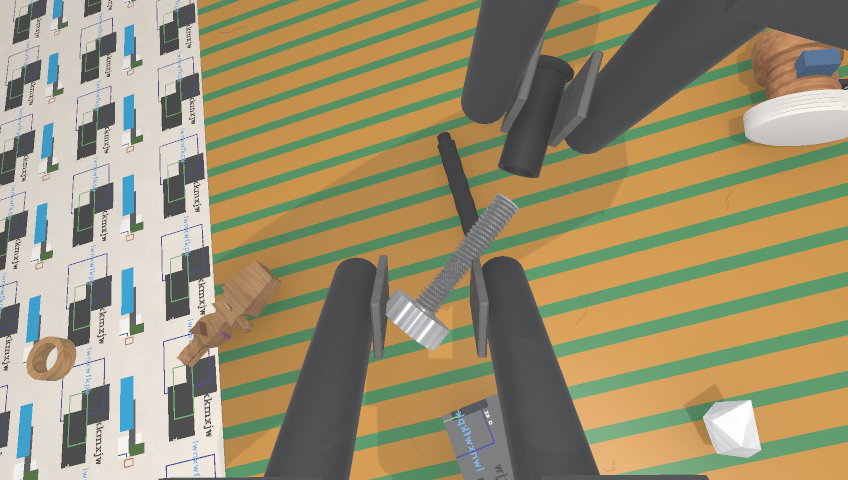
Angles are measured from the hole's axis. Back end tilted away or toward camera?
toward

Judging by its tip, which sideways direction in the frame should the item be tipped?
Left

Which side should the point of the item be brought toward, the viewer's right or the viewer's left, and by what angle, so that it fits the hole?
The viewer's left, 21°
